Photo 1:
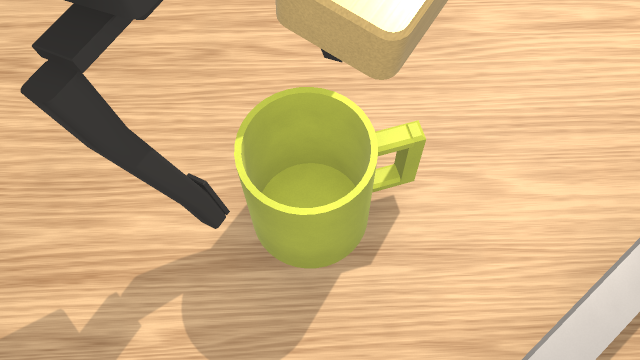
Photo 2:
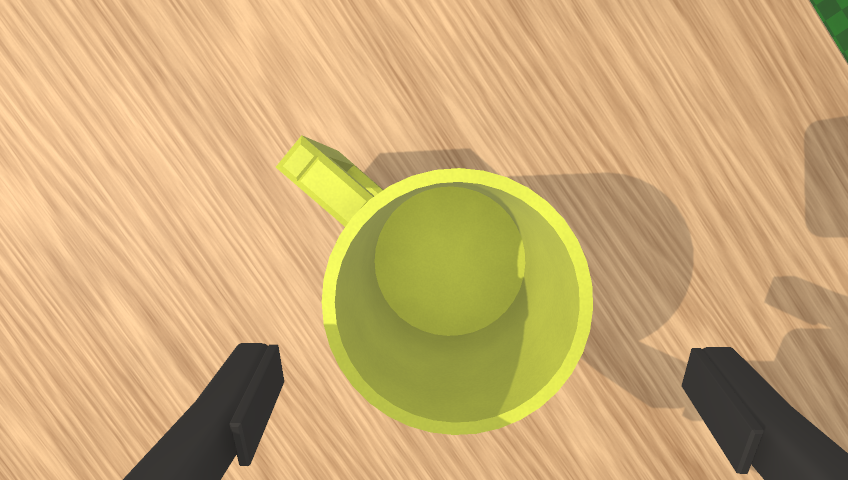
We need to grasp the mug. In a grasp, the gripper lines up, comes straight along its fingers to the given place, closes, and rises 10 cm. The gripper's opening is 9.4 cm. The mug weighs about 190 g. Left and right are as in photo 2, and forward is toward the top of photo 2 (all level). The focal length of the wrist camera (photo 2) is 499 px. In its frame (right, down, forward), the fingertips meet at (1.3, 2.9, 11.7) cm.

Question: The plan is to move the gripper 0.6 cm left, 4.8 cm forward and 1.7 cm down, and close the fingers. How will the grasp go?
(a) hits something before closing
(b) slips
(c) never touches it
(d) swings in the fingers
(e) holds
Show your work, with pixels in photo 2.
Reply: Open fingertips: (275, 163) and (636, 162)
Their height above the table: 8.5 cm
Way in: clear.
The fingers overlap it by 0.4 cm from their tips.
They meet a corner or a slope.
That's too steep for friction to hold.
Answer: b
